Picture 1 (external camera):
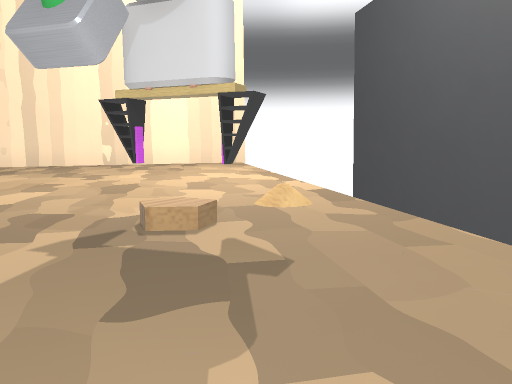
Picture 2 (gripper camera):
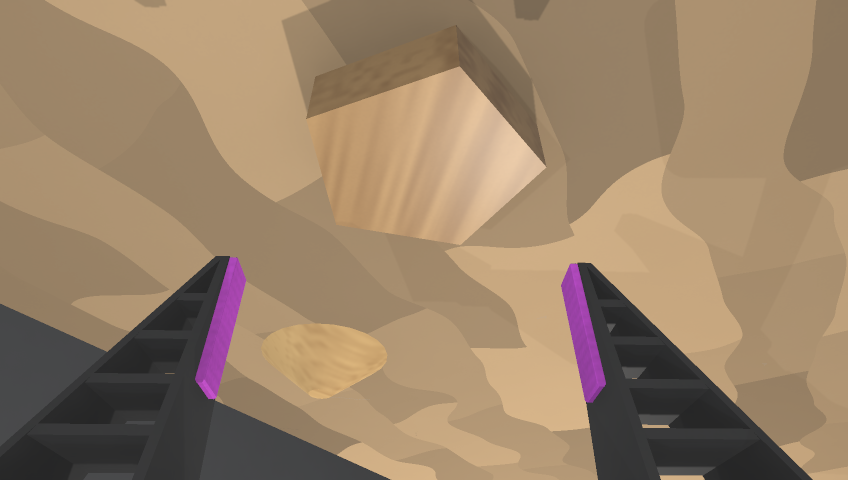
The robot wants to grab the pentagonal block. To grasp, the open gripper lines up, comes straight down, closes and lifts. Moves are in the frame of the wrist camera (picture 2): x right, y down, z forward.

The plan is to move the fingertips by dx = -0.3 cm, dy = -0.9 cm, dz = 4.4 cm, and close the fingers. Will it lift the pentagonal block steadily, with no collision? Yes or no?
No
